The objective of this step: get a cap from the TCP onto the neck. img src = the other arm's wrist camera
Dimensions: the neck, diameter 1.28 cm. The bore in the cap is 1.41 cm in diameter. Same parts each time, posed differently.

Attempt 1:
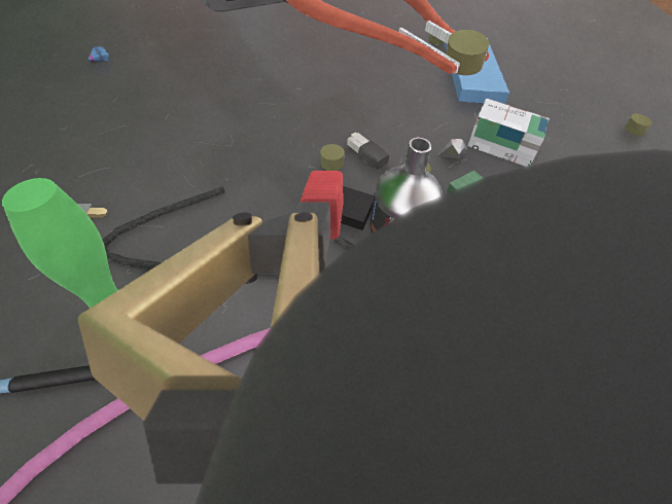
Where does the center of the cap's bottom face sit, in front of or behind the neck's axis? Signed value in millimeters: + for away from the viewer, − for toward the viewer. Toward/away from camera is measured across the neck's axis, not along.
3.7
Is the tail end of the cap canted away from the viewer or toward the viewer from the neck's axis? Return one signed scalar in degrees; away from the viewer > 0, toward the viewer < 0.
-11
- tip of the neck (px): [420, 144]
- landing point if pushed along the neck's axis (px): [440, 145]
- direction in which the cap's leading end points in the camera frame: [0.00, 0.59, 0.81]

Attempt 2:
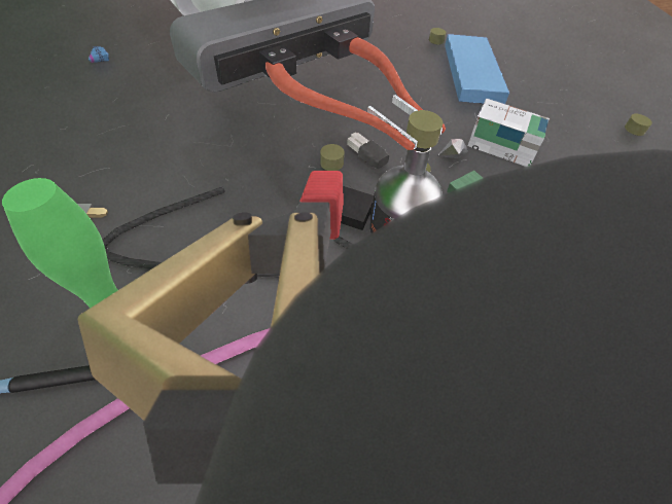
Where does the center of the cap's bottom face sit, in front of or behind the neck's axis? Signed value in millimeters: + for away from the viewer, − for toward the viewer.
0.0
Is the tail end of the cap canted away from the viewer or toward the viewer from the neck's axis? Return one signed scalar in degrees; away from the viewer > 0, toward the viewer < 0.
0
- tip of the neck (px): [420, 144]
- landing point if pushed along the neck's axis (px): [420, 144]
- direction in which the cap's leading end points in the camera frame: [-0.08, 0.72, 0.69]

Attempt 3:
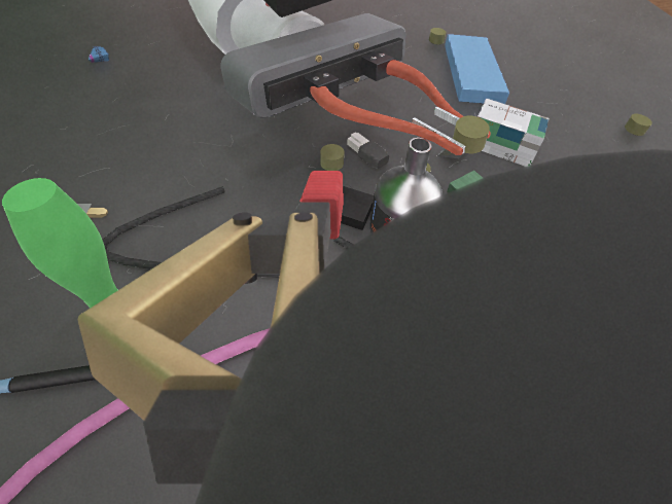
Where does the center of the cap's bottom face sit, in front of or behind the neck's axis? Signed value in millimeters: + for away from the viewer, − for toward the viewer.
11.6
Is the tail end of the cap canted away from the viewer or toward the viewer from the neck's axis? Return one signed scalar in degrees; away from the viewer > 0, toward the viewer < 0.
-5
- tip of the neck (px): [420, 144]
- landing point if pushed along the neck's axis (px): [468, 143]
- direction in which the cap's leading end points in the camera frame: [0.00, 0.68, 0.74]

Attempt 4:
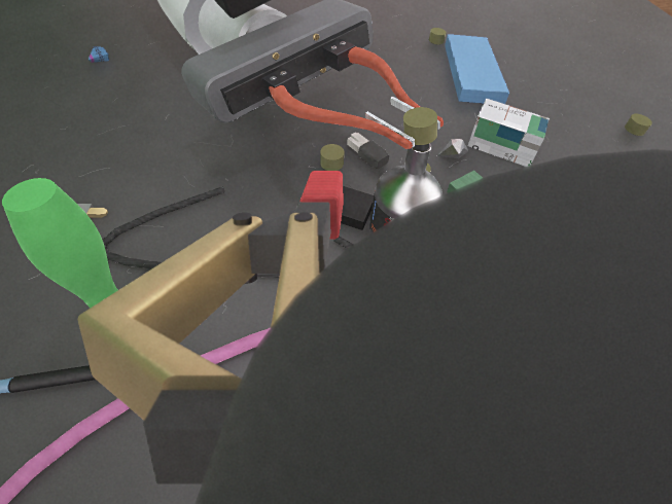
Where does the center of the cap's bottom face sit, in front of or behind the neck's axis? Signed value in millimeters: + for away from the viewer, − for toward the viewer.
1.3
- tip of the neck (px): [420, 144]
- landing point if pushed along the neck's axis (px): [418, 142]
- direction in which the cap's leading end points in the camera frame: [0.12, 0.72, 0.68]

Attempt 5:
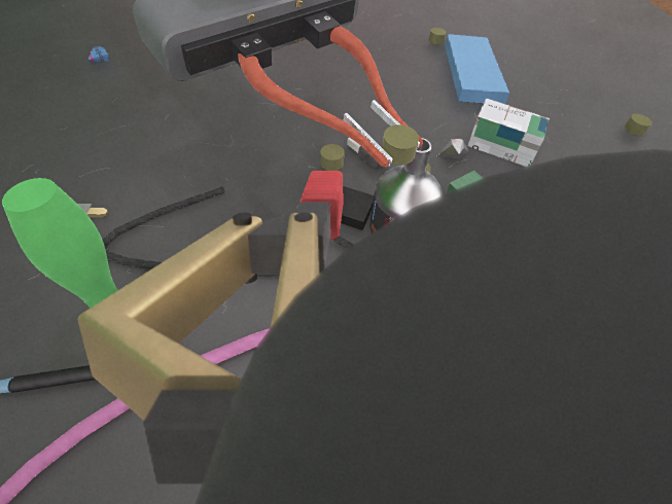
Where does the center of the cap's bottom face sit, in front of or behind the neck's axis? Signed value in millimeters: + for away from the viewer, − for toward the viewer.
-13.4
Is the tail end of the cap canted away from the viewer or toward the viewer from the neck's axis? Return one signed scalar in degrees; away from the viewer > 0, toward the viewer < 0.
-3
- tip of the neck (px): [420, 144]
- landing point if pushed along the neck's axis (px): [397, 156]
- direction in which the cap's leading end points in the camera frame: [-0.08, 0.68, 0.73]

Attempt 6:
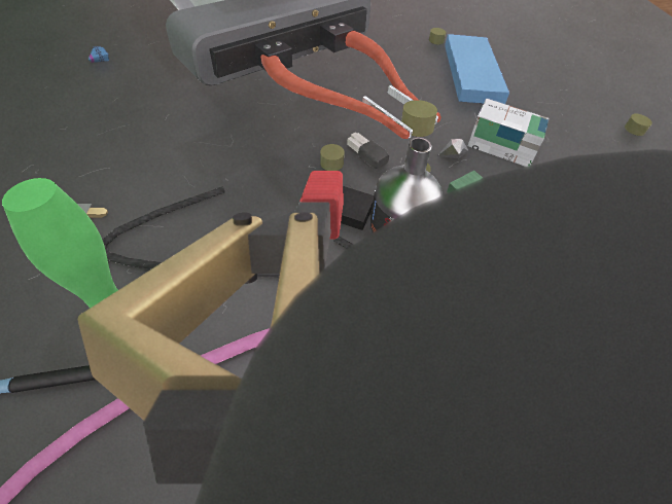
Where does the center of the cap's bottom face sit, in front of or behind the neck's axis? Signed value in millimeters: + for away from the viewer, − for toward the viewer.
2.4
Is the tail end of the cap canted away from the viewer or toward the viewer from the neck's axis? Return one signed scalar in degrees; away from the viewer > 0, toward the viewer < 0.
5
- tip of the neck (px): [420, 144]
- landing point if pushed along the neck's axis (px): [414, 140]
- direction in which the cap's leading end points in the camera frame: [-0.06, 0.78, 0.62]
